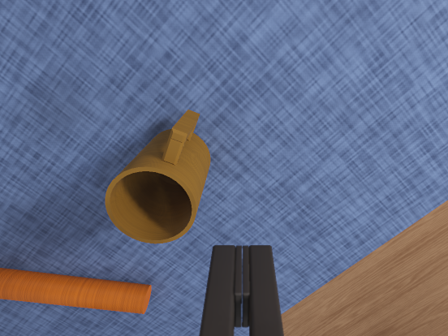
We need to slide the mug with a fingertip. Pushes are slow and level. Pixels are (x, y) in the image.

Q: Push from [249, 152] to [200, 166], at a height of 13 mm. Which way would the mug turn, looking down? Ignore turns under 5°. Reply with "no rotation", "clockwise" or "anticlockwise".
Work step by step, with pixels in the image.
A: In the image, it goes mostly left.
The center of mass is at [171, 170]. Projected to the push's height, it's at [178, 158].
The push's line passes below the center of mass.
Pushing left, below the center of mass, turns it clockwise.
Answer: clockwise
